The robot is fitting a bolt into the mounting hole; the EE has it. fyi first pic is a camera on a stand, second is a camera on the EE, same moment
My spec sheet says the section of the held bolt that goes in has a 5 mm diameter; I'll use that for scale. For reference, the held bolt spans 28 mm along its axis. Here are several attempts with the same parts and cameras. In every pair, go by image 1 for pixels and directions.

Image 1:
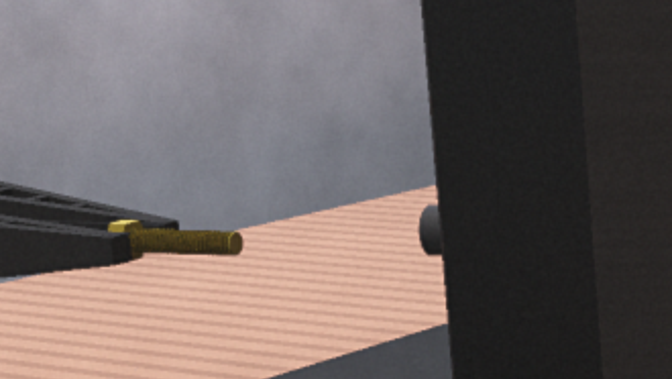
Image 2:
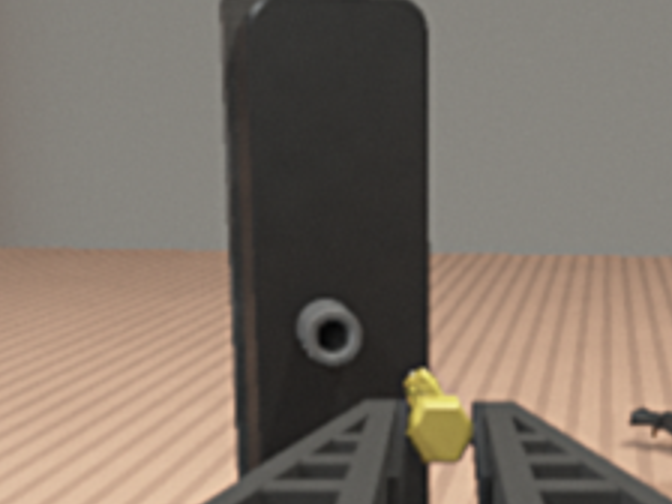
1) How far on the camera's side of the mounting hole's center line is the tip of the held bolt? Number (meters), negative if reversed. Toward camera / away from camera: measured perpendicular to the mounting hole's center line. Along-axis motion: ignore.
0.008
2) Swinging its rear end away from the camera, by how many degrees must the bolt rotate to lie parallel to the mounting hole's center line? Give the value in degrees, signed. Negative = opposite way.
-7
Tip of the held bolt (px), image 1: [236, 243]
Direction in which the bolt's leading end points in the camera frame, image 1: [0.94, 0.02, -0.34]

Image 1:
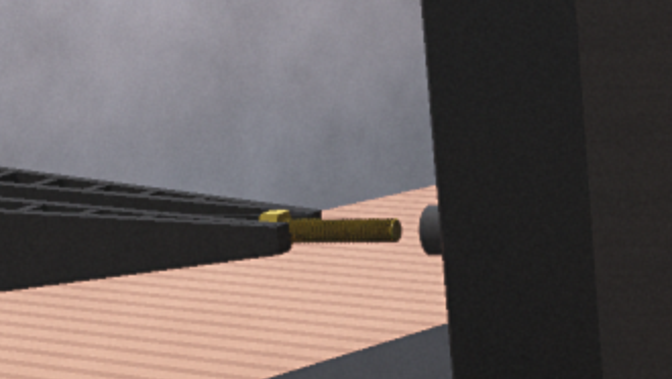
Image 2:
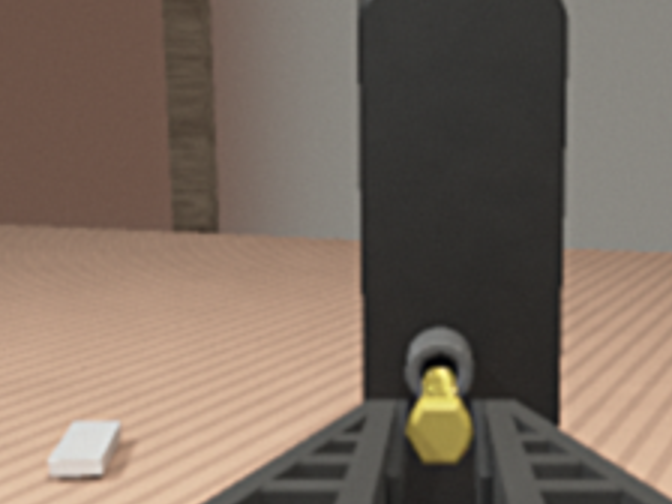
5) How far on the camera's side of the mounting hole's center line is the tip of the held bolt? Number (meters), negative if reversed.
0.000
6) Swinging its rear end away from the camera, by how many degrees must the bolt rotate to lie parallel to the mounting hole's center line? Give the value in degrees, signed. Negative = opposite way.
0
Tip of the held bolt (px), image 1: [397, 230]
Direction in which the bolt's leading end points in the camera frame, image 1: [0.97, -0.01, -0.23]

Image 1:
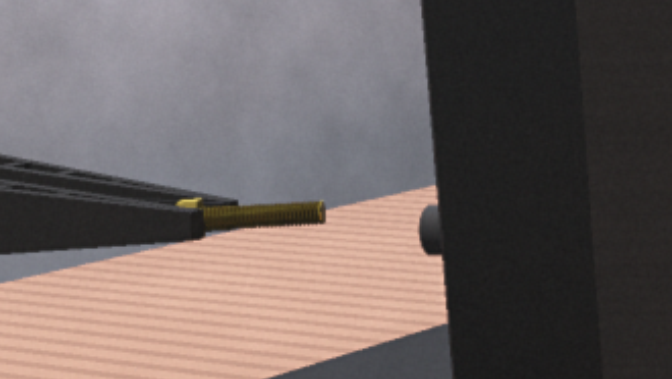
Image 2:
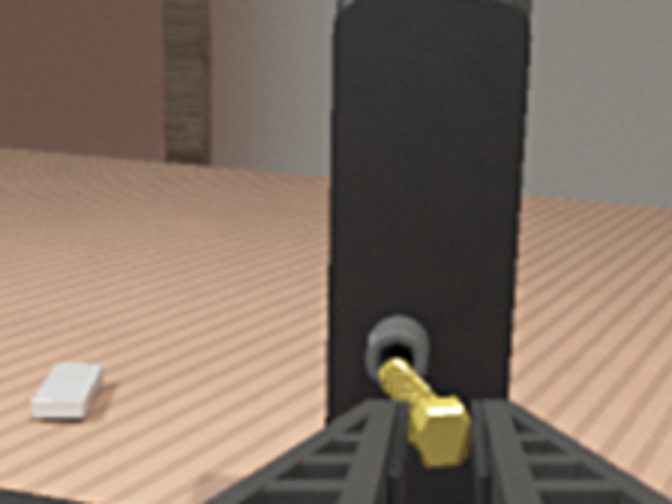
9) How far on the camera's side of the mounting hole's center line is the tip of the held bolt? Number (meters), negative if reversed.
0.001
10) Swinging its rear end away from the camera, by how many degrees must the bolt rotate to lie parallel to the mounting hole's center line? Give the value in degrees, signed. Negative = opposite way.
14
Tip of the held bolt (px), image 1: [323, 212]
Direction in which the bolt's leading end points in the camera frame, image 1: [1.00, -0.06, 0.02]

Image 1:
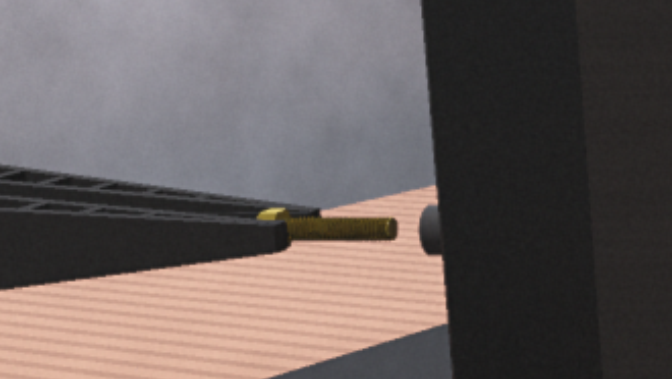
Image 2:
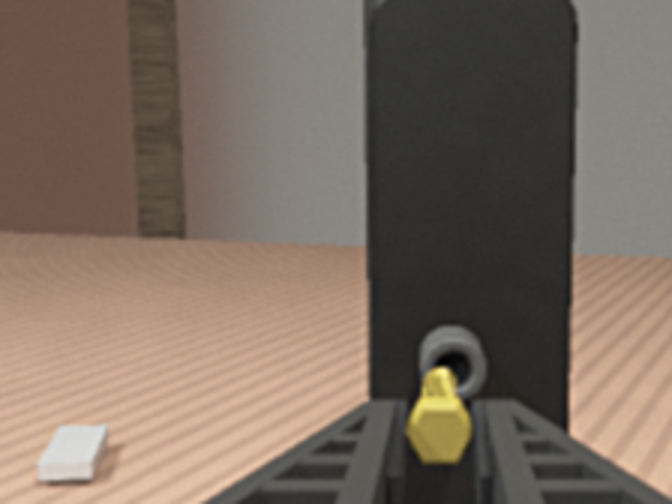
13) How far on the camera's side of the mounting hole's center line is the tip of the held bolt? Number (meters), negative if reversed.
-0.002
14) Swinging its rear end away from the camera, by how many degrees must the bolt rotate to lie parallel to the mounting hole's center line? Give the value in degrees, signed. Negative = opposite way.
-2
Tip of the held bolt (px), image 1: [393, 228]
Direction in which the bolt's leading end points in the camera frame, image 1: [0.97, -0.01, -0.25]

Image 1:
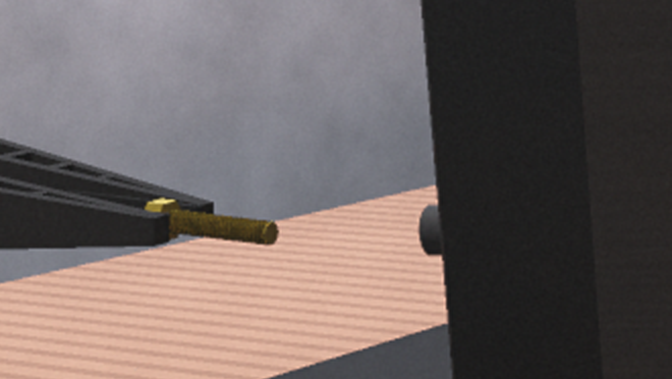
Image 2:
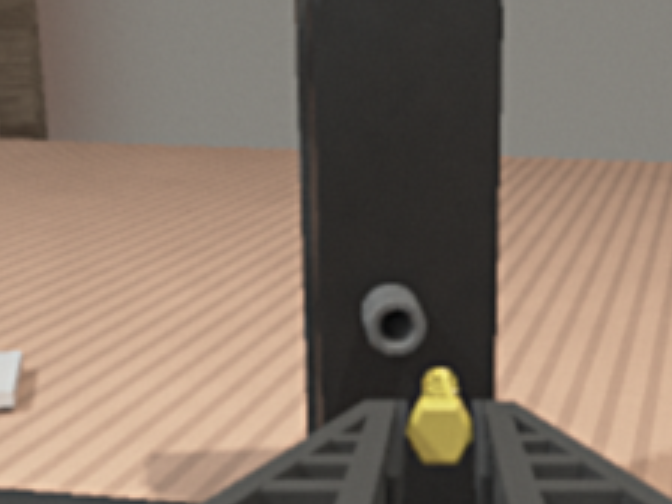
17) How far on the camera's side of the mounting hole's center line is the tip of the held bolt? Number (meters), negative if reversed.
0.003
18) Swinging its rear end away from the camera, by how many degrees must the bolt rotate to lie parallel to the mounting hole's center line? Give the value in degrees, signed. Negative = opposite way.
-7
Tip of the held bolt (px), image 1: [271, 233]
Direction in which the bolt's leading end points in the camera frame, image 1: [0.94, 0.10, -0.34]

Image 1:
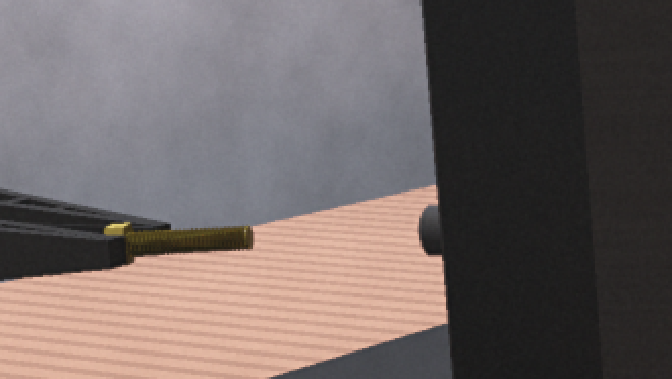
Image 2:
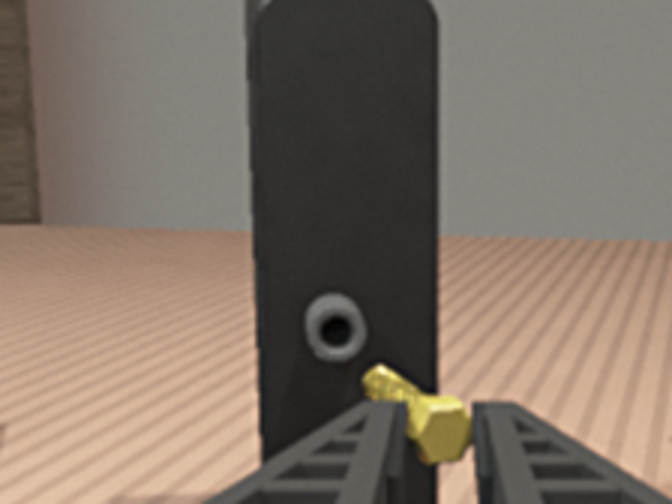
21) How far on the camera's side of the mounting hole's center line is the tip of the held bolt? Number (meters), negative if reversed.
0.004
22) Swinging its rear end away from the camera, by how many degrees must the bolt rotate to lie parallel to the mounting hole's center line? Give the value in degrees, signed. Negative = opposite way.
12
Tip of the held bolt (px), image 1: [250, 237]
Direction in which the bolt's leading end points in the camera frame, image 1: [1.00, -0.06, -0.02]
